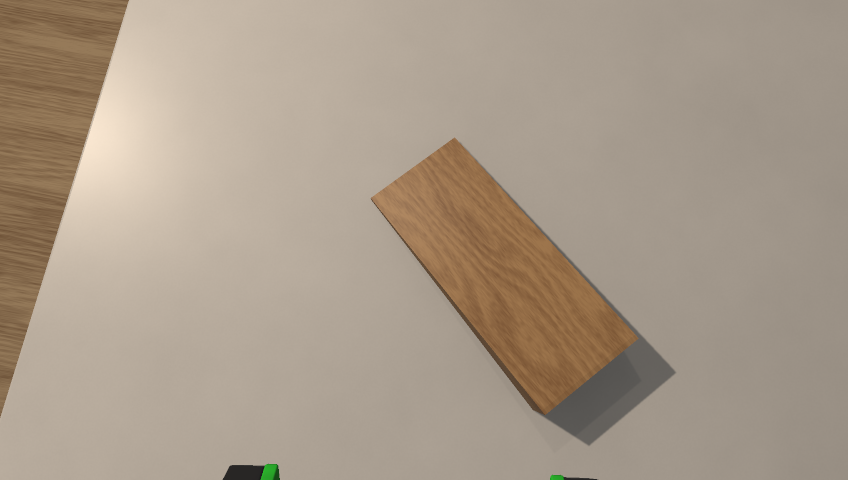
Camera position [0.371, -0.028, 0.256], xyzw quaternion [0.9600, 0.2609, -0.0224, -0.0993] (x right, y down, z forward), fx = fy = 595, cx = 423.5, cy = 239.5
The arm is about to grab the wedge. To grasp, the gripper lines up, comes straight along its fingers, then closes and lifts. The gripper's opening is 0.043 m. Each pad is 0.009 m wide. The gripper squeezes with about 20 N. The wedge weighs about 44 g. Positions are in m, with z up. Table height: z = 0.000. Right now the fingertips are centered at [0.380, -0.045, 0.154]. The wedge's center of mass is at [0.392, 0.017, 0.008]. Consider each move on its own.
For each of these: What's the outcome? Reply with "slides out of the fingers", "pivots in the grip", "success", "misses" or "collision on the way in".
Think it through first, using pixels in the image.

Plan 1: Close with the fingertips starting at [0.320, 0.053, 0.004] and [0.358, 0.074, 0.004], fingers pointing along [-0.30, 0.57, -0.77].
Open fingertips: [414, 145] and [509, 148]
Their height above the table: 0.004 m
Way in: clear.
The fingers overlap it by 0.006 m from their tips.
They meet a corner or a slope.
That's too steep for friction to hold.
Answer: slides out of the fingers

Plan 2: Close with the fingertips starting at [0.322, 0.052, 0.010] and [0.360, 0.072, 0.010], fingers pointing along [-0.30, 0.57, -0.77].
Open fingertips: [414, 144] and [512, 148]
Their height above the table: 0.010 m
Way in: clear.
Between the pads: nothing. They close 0.002 m to the side of it.
Answer: misses
